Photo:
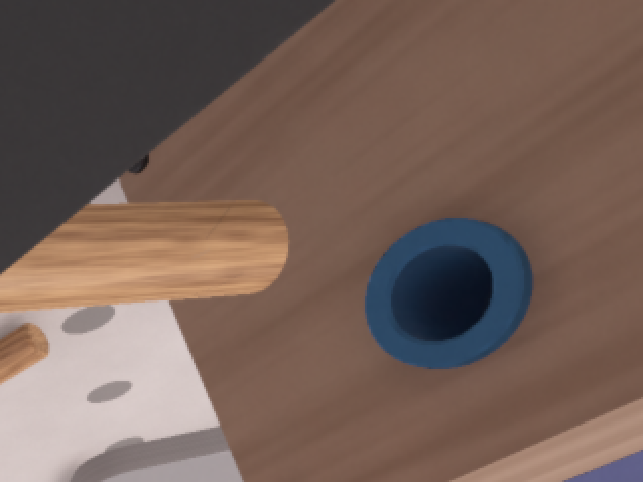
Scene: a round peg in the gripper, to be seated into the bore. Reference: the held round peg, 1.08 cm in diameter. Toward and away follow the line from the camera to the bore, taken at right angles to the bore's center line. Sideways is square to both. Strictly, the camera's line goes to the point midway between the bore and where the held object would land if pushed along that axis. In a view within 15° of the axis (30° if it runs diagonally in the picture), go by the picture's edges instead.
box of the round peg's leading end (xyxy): [224, 207, 287, 285]
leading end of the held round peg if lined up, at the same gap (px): (250,254)
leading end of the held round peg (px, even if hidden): (254,247)
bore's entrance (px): (437,292)

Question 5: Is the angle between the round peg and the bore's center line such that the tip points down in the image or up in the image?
up

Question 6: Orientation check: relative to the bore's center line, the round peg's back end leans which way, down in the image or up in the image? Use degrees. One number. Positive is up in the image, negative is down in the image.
-10.3
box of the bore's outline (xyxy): [388, 244, 490, 340]
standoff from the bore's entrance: 39.7 mm
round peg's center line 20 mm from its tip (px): (121,253)
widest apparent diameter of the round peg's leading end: 78 px
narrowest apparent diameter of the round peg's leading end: 62 px

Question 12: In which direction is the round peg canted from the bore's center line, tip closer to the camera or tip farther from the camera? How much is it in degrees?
2.4 deg closer

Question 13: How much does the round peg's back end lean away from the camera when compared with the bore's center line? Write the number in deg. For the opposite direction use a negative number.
2.4

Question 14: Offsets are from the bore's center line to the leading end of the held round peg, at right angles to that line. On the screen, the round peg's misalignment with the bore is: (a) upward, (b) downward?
(a) upward
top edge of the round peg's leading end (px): (262,208)
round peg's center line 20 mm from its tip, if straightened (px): (134,221)
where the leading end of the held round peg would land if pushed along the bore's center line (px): (441,286)
